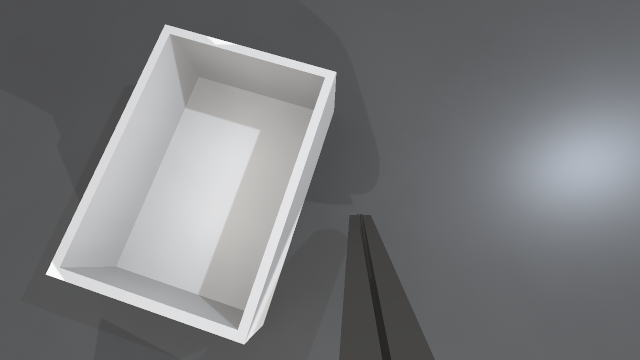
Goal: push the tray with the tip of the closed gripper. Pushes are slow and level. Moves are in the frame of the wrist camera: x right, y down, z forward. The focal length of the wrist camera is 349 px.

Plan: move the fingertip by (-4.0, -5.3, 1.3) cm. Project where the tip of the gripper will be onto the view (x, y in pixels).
(278, 116)

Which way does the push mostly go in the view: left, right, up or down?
up

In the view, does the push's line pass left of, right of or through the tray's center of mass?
Right of it

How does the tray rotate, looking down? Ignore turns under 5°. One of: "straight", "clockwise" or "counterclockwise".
counterclockwise
